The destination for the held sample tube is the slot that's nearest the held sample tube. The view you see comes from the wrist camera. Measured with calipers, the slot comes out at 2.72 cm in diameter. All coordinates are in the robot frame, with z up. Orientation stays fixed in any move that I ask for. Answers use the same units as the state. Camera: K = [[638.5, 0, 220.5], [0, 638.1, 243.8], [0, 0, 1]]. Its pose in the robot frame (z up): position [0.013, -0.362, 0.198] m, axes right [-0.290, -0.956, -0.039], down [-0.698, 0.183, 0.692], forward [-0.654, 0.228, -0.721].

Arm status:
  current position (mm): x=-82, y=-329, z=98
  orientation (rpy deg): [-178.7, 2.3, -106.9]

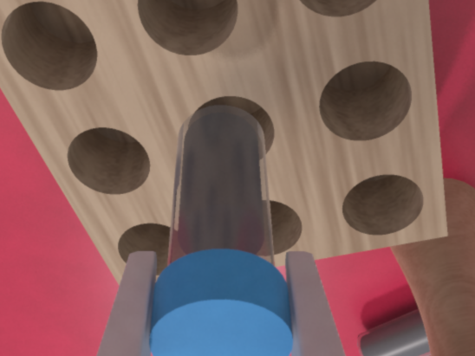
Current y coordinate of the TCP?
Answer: -329 mm
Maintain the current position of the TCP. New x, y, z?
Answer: x=-82, y=-329, z=98
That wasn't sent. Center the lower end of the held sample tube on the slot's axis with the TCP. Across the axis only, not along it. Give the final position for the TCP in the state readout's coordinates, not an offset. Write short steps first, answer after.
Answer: Now at x=-82, y=-329, z=98
Move by x=-12, y=1, z=0
x: -82 - 12 = -94
y: -329 + 1 = -328
z: 98 + 0 = 98
Answer: x=-94, y=-328, z=98
